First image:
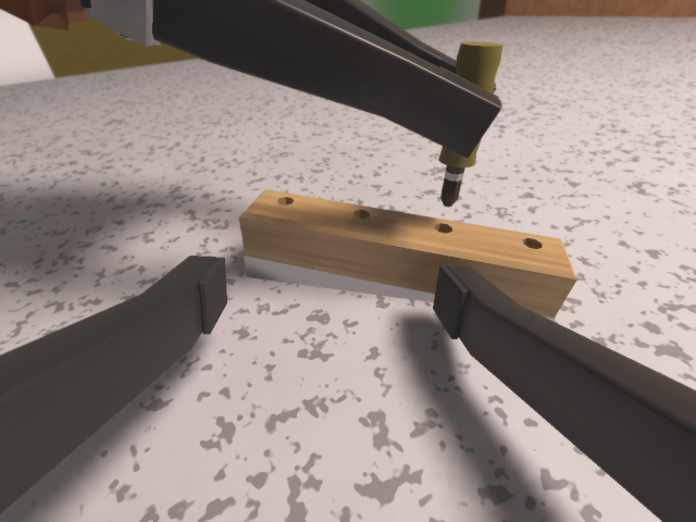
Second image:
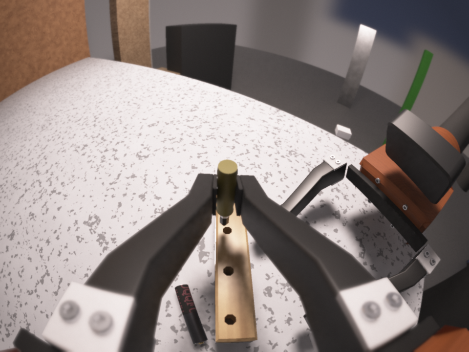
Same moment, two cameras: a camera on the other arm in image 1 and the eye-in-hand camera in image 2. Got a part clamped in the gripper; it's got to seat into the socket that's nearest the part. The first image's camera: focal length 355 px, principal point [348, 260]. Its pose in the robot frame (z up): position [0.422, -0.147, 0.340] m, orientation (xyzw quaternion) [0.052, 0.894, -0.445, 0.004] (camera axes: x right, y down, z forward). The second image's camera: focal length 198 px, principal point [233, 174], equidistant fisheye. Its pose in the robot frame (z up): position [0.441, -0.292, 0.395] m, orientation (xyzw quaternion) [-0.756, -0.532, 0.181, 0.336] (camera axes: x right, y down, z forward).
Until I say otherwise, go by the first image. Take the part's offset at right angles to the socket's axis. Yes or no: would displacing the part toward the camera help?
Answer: Yes

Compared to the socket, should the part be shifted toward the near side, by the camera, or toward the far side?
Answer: Toward the near side, 2.7 mm.
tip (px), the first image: [447, 205]
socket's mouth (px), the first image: [443, 228]
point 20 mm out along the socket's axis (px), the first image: [455, 180]
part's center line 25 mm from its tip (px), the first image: [461, 138]
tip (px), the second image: [224, 224]
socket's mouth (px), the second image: [227, 230]
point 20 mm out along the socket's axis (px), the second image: [229, 213]
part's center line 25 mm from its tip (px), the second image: [225, 200]
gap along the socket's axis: 8.5 mm
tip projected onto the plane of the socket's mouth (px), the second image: [223, 230]
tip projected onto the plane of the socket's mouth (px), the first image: [442, 224]
